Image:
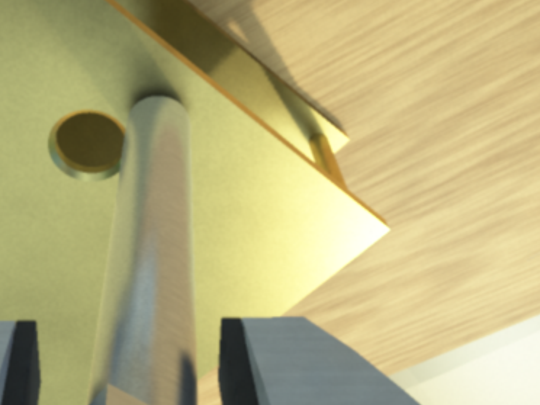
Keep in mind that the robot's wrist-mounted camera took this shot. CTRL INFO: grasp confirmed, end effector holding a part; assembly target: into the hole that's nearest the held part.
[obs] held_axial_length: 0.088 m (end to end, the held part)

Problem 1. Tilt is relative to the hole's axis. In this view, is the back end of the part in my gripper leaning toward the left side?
Yes
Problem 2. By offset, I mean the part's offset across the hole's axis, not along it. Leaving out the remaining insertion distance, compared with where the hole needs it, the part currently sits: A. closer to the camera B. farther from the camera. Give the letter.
A
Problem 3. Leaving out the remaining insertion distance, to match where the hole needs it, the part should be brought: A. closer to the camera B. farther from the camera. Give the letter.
B
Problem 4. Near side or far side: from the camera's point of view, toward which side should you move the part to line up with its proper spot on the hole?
Far side
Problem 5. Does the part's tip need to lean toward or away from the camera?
It needs to lean toward the camera.
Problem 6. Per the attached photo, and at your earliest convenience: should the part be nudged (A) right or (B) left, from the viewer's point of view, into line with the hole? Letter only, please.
B
